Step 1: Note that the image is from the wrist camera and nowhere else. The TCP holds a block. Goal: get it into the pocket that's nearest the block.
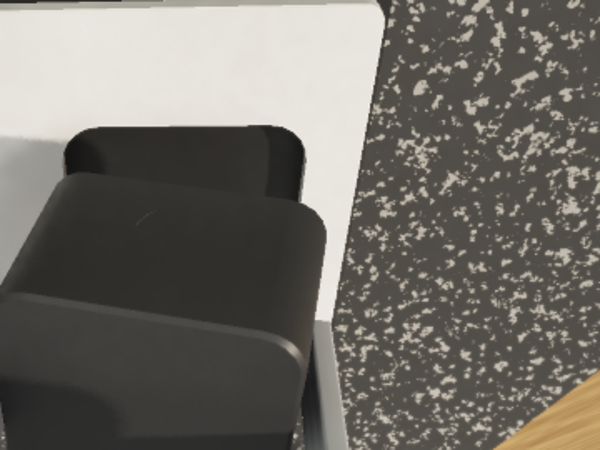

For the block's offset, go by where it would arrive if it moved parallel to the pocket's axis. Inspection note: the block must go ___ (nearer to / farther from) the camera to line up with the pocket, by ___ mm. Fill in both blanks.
Farther from, 8.3 mm
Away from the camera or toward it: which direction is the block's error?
Toward the camera.
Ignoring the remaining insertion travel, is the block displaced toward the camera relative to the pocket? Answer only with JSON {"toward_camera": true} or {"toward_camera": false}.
{"toward_camera": true}
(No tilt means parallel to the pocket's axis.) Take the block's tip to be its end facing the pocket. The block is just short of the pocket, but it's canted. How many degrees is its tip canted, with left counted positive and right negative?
-11°
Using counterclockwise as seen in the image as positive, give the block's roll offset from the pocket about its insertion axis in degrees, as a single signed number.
-2
